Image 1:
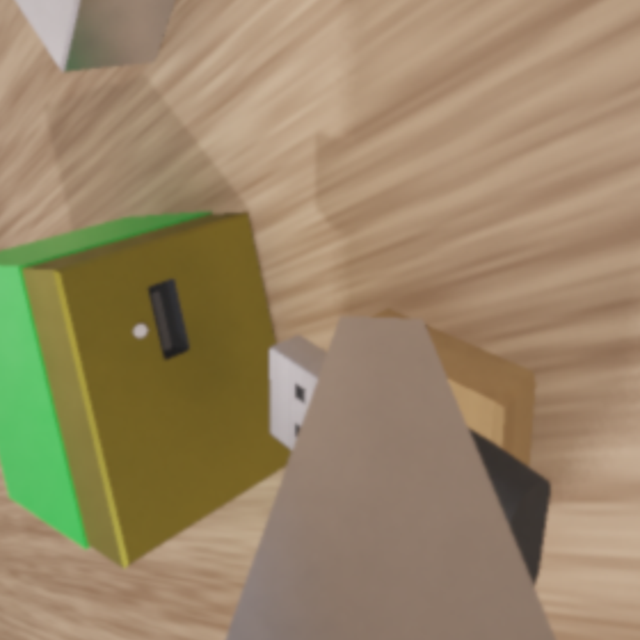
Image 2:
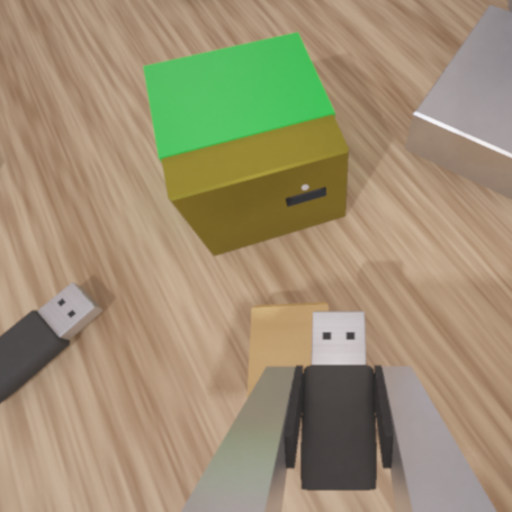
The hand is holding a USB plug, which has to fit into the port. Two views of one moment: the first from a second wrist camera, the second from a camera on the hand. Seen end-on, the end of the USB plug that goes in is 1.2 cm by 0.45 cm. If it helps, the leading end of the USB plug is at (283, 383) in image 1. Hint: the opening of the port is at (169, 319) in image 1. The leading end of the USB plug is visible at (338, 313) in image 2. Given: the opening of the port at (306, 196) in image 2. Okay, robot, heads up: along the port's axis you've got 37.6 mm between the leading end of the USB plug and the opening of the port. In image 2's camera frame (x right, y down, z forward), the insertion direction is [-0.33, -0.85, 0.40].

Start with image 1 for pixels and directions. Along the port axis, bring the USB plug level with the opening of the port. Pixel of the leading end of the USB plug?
(135, 352)
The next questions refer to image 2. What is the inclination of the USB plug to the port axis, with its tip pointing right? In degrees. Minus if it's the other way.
19
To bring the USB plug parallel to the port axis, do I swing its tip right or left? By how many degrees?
left, 19°
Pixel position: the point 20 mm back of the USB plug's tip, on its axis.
(338, 406)
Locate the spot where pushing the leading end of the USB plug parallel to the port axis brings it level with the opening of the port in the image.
(294, 186)
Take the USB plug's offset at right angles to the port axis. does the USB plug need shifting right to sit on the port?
yes
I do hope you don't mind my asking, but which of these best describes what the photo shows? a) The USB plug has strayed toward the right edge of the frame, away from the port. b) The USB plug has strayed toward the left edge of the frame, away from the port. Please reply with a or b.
b
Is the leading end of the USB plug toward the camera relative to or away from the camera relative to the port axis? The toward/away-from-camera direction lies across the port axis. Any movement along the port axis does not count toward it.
toward
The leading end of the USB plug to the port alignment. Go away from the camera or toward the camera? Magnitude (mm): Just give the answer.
away, 6.9 mm
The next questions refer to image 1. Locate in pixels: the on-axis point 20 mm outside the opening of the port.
(239, 328)
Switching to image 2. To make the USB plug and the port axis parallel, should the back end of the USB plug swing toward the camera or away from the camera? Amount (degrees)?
away, 3°
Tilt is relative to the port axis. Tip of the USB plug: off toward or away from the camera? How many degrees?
Away, 3°
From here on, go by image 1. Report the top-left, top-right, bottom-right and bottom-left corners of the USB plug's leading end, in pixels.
(268, 346), (298, 332), (297, 417), (269, 433)
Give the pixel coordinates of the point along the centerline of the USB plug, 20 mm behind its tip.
(407, 469)
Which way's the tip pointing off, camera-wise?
Toward the camera.
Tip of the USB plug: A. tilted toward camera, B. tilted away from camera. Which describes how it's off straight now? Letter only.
A
